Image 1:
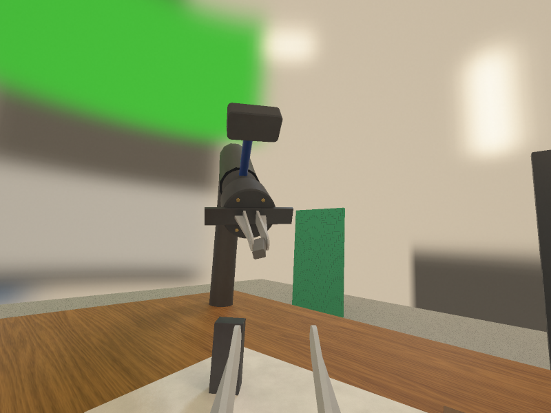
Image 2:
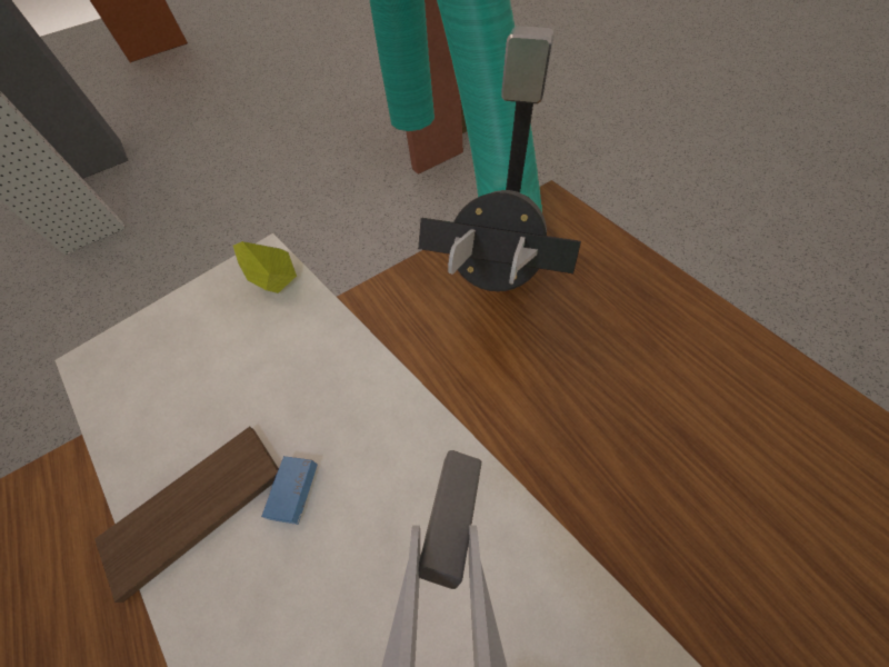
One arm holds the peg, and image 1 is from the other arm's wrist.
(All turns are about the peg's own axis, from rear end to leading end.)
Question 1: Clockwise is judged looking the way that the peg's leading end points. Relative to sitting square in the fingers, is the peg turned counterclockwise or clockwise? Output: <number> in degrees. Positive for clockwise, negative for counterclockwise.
15
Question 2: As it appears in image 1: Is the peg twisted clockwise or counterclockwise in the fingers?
counterclockwise
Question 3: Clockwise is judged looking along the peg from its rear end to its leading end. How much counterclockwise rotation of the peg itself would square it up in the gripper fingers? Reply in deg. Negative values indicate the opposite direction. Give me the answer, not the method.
15
